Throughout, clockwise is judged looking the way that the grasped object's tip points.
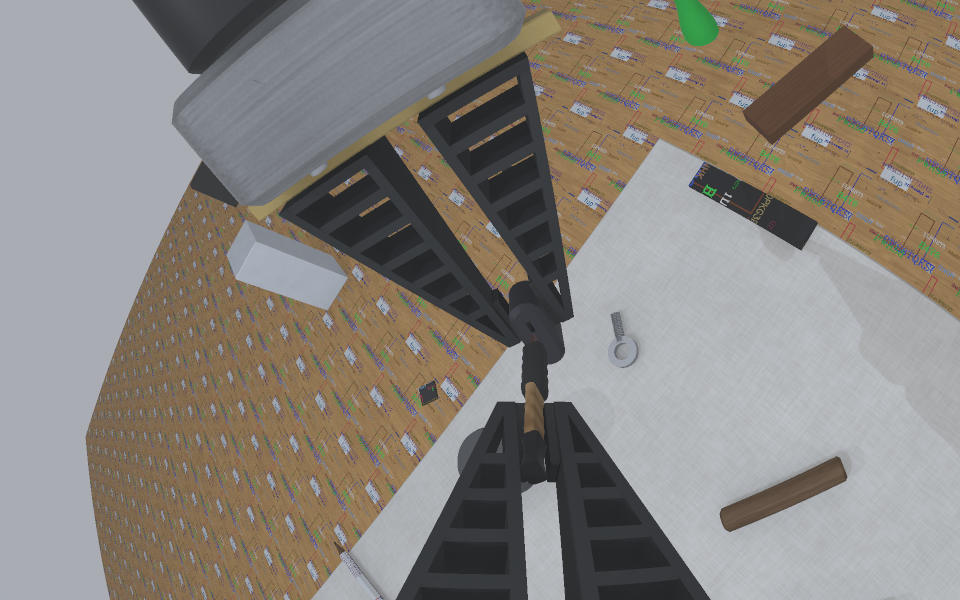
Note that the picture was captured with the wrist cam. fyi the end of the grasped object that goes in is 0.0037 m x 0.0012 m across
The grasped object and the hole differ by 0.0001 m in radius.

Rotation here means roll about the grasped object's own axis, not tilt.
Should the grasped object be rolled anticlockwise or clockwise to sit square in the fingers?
Clockwise
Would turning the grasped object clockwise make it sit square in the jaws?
Yes
